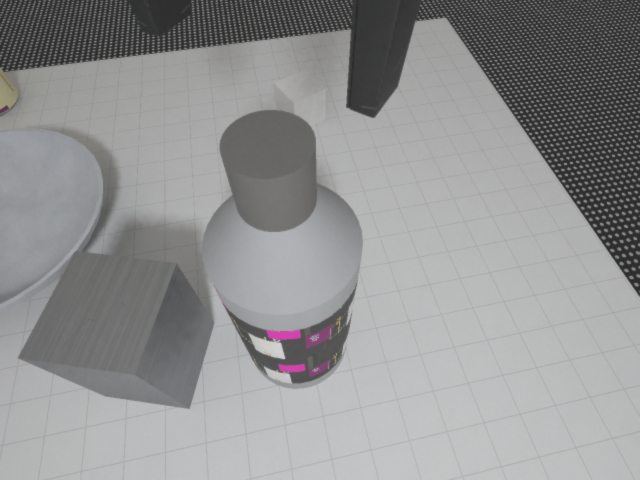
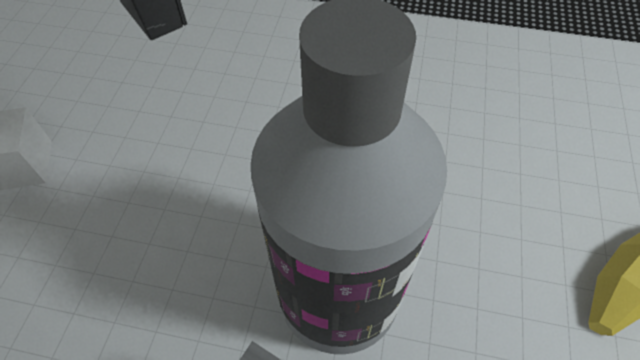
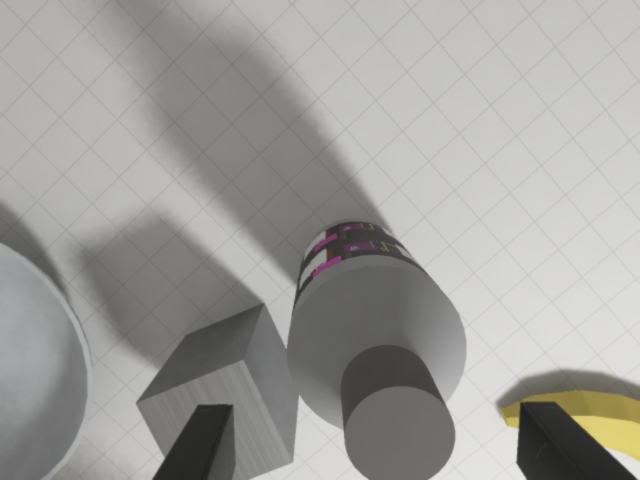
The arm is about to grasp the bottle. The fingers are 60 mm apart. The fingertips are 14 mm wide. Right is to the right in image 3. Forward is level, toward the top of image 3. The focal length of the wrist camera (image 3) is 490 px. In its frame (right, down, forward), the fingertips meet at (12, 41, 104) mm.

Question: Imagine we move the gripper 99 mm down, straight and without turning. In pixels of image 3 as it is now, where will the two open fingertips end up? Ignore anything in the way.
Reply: (276, 297) and (422, 296)

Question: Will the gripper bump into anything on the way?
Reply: Yes

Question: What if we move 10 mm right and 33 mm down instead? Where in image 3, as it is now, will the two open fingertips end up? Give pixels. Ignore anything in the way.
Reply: (289, 368) and (505, 366)

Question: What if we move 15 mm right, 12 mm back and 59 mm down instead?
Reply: (310, 367) and (489, 366)

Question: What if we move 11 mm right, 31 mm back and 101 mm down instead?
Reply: (303, 366) and (443, 365)

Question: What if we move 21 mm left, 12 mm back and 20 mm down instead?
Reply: (167, 431) and (400, 429)

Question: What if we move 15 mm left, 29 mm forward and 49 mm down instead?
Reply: (210, 253) and (410, 252)
